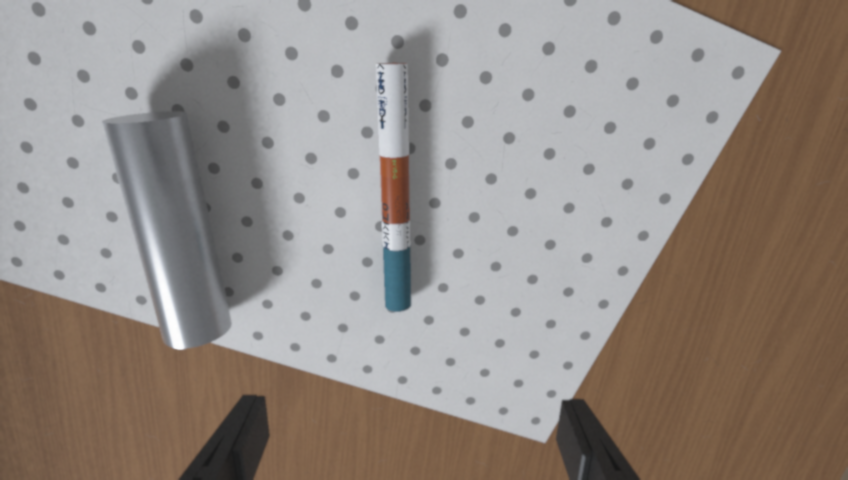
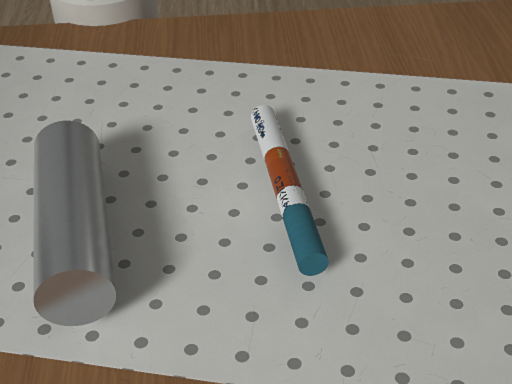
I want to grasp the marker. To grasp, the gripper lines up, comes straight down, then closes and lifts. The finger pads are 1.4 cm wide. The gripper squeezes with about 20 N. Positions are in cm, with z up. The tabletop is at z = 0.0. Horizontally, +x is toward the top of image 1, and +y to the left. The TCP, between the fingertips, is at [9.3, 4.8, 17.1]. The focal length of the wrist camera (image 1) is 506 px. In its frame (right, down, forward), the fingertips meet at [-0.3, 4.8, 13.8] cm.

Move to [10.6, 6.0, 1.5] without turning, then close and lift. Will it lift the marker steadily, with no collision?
No.

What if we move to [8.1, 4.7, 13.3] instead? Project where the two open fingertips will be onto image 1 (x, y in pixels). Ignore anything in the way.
[304, 366] and [529, 369]

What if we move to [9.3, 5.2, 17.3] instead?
[249, 422] and [545, 426]
